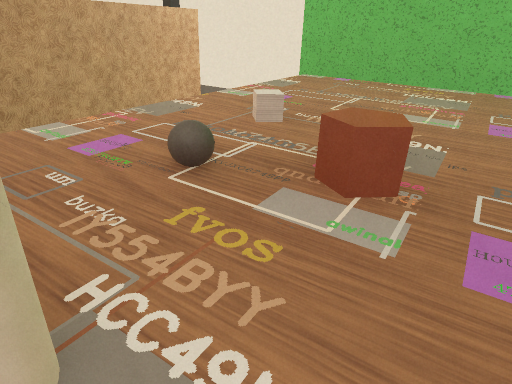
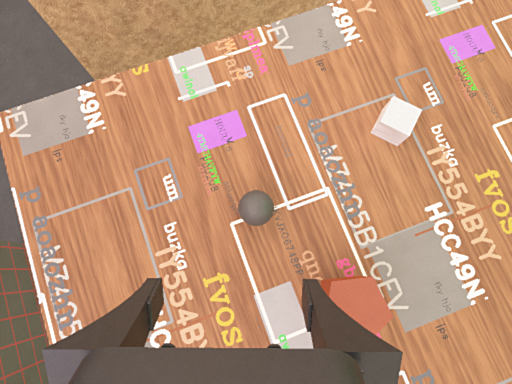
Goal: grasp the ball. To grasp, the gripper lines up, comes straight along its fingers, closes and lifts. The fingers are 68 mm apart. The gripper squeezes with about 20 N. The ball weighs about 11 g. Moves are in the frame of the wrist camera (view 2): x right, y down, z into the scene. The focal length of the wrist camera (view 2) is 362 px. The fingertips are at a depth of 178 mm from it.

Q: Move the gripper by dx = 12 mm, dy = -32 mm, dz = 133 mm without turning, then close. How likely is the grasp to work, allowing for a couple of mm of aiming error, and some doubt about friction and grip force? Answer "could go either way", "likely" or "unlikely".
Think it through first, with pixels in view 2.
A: Open fingertips: [216, 211] and [295, 211]
Their height above the table: 38 mm
Way in: clear.
Between the pads: nothing. They close 5 mm short of it.
Answer: unlikely
